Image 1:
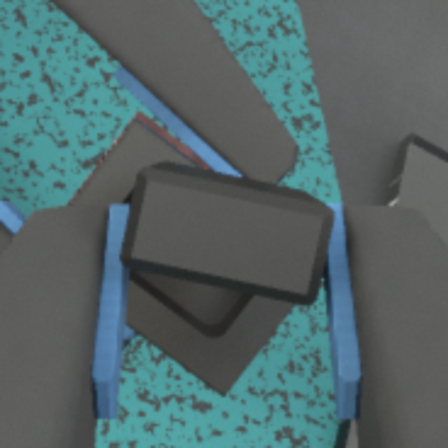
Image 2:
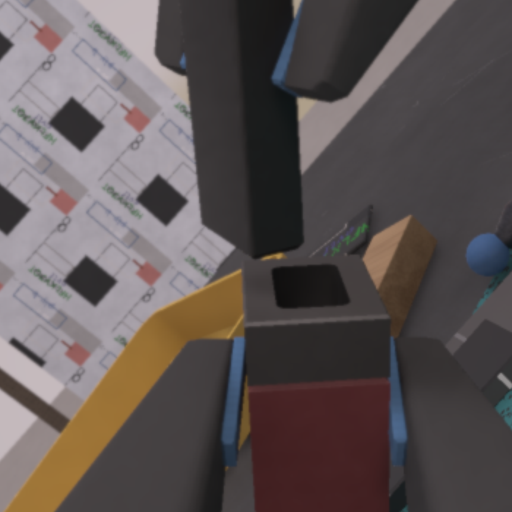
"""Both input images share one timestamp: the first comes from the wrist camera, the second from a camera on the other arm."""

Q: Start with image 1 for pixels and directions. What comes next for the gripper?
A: Tilt the held block's tail end 3° to the right and 3° toward the bottom of the picture, pivoting on its tip. Turn it 25° clockwise, as seen from its tail end. Move the held block 4.9 mm to the left and 6.0 mm toward the bottom of the picture. Then guide it straight in.

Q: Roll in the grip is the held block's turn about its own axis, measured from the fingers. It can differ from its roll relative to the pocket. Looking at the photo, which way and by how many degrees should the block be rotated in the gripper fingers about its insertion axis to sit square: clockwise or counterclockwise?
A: counterclockwise, 12°

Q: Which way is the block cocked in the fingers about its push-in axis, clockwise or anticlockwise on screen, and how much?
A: clockwise, 12°
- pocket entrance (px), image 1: (179, 260)
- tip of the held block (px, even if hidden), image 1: (226, 213)
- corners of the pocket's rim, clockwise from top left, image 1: (142, 176), (271, 273), (216, 344), (87, 247)
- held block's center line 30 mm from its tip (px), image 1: (227, 232)
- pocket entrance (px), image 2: (308, 284)
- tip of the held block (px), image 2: (251, 239)
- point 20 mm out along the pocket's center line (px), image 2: (304, 143)
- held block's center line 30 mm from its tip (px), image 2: (234, 9)
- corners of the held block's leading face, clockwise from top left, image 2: (208, 229), (248, 220), (297, 249), (254, 260)
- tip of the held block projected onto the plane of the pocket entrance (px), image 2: (254, 287)
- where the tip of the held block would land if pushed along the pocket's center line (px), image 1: (223, 206)

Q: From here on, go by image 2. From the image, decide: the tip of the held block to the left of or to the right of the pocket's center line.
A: left
